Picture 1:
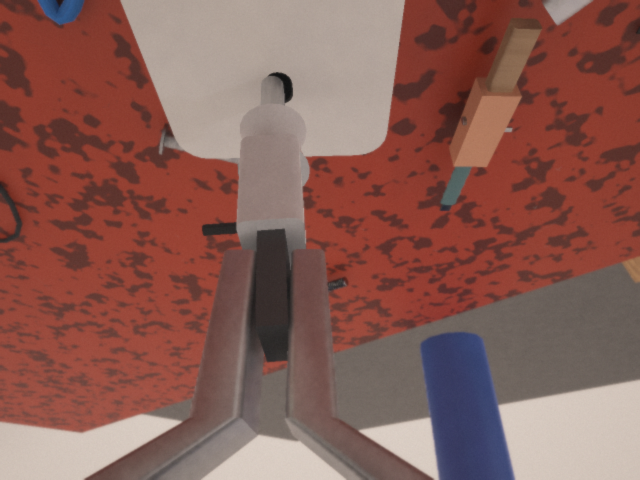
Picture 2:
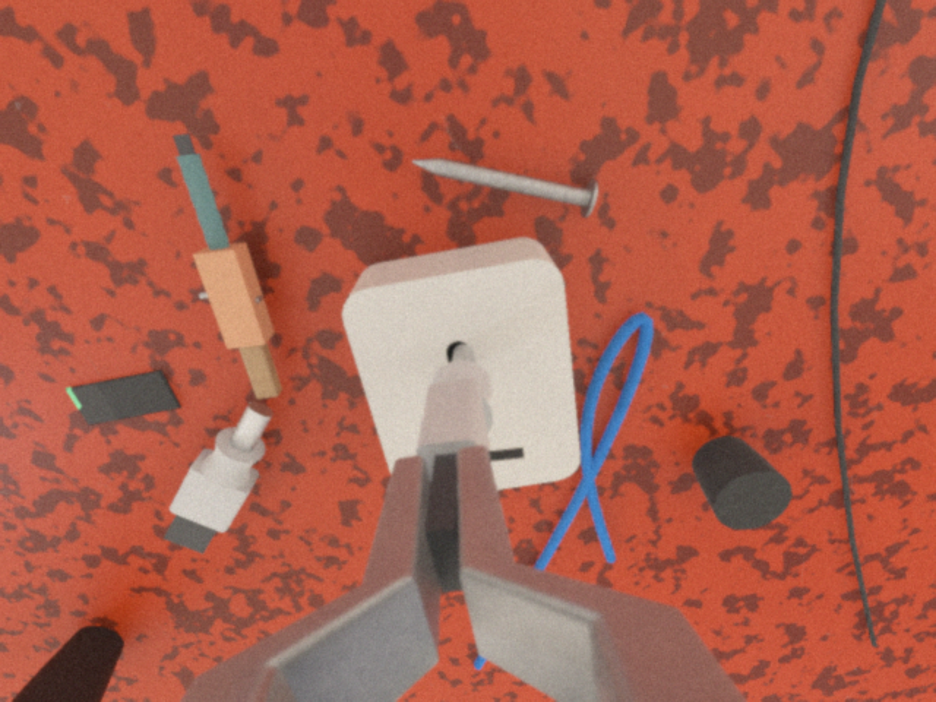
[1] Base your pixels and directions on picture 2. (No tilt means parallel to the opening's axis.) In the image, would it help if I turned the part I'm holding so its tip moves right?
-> No

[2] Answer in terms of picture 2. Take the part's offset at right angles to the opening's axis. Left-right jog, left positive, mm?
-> 2 mm

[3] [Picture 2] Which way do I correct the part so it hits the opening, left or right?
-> left

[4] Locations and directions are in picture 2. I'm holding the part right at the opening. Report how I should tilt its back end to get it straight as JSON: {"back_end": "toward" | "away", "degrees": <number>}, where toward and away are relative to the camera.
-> {"back_end": "toward", "degrees": 2}

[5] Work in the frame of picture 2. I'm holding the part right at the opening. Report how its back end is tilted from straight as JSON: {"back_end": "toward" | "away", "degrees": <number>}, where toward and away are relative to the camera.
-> {"back_end": "away", "degrees": 2}
